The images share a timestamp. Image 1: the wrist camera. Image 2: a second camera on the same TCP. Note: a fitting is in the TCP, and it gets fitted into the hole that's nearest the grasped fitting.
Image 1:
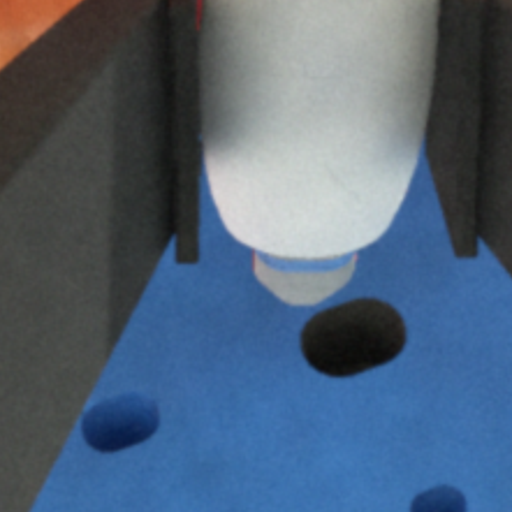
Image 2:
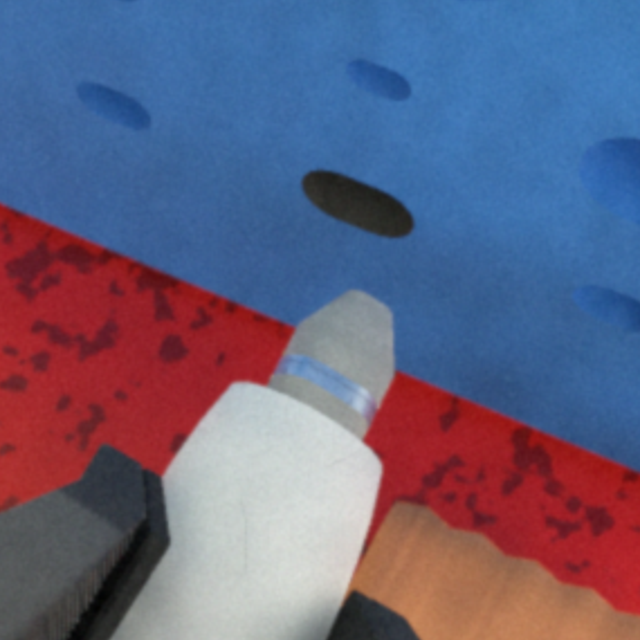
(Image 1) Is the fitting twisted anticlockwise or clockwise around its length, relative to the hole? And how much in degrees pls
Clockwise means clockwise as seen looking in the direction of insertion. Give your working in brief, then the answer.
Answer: Across its tip, its midline runs from (278, 291) to (325, 290)
Matched to the hole, that would run from (280, 298) to (323, 282)
So it's rolled about 21° clockwise
Answer: 21 degrees clockwise
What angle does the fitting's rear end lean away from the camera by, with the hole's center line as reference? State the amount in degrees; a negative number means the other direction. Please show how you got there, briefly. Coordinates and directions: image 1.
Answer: If it were straight, the fitting would be seen about 31° from end-on
It's seen about 31° from end-on
Its rear end leans 31 - 31 = 0°
Answer: 0
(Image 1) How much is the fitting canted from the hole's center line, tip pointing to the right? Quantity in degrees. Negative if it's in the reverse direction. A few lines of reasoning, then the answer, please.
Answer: Tip at (302, 290)
30 mm back along its center line: (312, 124)
If it were straight, that would be at (309, 121)
The difference has a component of 3.4 px to the right
At about 10.61 px/mm, that's 3.4 / 10.61 = 0.3 mm
Its rear end leans asin(0.3 / 30) = 1° that way, so its tip points to the left
Answer: -1
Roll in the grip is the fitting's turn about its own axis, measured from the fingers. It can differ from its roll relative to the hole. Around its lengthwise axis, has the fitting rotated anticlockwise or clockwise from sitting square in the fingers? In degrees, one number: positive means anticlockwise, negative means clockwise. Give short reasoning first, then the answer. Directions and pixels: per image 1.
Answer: Across its tip, its midline runs from (278, 291) to (325, 290)
Square in the fingers, that would run from (278, 291) to (325, 290)
So it's rolled about 0°
Answer: 0
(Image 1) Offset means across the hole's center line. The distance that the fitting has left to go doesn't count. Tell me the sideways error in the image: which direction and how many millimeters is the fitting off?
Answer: Left, 5.9 mm
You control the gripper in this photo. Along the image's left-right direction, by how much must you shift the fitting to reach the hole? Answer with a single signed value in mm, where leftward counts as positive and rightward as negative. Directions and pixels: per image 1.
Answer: -5.9 mm
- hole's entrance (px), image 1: (353, 336)
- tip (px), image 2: (368, 304)
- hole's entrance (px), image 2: (357, 204)
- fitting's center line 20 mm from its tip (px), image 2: (284, 473)
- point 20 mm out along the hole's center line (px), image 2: (273, 370)
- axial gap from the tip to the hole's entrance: 8.2 mm
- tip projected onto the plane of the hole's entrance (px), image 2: (401, 238)
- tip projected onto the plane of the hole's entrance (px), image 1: (300, 329)
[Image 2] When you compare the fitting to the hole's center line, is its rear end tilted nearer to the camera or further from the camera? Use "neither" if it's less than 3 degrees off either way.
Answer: neither
